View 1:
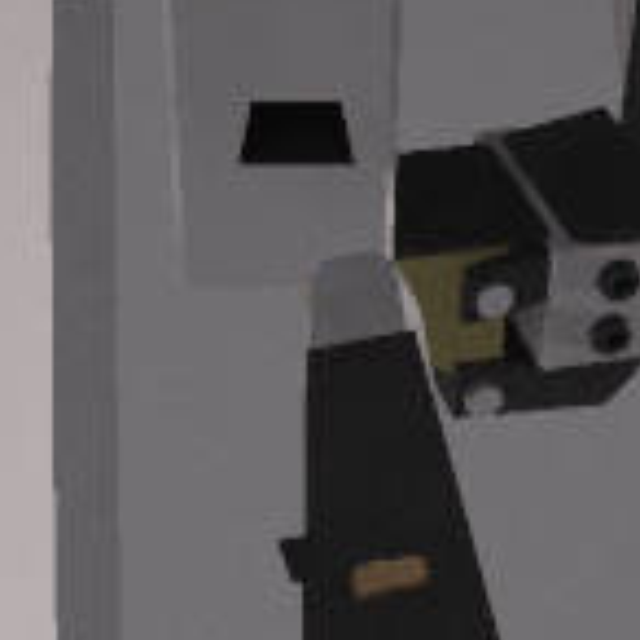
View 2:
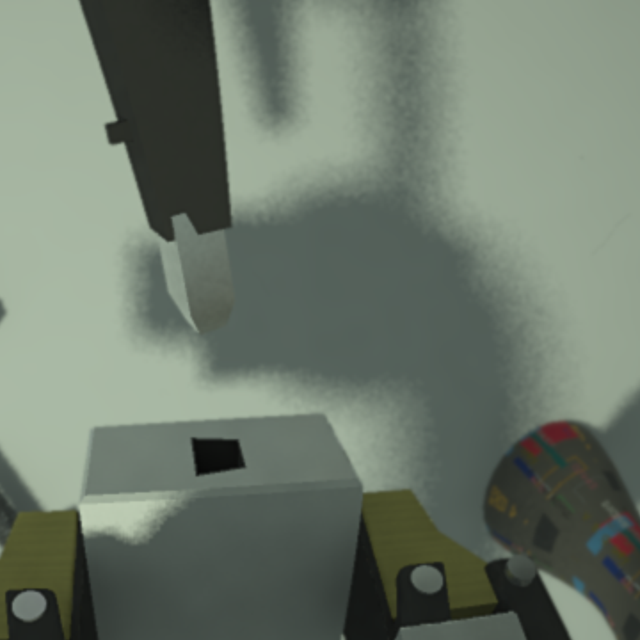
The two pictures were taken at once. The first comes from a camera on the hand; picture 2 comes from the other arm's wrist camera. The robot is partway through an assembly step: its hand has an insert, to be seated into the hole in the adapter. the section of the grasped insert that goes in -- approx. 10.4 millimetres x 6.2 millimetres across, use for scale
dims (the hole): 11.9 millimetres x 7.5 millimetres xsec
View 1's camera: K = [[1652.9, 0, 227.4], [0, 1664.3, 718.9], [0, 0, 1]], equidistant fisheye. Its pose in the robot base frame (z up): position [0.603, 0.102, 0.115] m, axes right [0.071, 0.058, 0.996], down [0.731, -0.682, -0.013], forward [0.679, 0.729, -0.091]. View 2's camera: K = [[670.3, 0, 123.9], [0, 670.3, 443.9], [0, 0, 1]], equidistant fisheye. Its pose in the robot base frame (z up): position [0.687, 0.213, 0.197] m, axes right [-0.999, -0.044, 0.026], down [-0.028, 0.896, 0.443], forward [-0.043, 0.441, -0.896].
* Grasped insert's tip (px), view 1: (353, 269)
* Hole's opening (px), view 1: (296, 133)
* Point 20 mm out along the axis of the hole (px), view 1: (299, 242)
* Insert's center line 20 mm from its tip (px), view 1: (376, 432)
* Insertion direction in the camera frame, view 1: [0.02, -0.77, 0.64]
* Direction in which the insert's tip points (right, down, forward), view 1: [-0.05, -0.84, 0.54]
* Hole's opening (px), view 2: (217, 454)
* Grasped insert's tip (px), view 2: (206, 323)
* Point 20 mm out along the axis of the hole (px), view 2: (214, 327)
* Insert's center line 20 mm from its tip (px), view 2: (178, 172)
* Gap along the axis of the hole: 22.2 mm
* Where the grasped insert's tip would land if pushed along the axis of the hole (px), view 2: (210, 471)
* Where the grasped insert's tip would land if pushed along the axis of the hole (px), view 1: (345, 145)

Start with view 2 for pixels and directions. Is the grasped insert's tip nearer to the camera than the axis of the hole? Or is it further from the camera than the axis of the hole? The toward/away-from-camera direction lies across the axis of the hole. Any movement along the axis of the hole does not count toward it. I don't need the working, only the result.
Nearer

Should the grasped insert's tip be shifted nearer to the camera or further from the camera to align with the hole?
Further

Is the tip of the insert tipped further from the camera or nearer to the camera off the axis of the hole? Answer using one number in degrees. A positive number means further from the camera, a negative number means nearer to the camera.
4

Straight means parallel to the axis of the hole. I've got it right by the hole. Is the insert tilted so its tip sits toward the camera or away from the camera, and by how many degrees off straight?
Tip away from the camera, 4°

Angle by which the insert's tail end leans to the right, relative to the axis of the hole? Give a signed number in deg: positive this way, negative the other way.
-7

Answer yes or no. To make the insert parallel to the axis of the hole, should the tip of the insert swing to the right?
No

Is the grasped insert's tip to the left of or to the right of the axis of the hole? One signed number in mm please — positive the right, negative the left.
-1.1

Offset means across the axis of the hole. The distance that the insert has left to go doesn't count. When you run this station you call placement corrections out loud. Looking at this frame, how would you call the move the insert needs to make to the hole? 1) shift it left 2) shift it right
2

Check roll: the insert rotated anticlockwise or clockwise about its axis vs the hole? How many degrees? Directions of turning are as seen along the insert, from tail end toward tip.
Anticlockwise, 12°
